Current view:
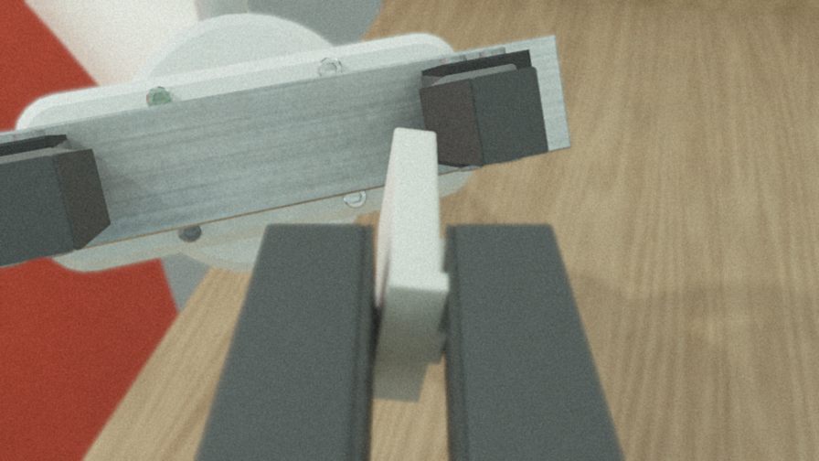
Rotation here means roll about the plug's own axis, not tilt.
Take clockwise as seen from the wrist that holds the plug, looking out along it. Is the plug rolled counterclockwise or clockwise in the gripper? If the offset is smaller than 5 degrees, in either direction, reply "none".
clockwise

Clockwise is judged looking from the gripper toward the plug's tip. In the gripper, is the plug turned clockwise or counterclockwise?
clockwise
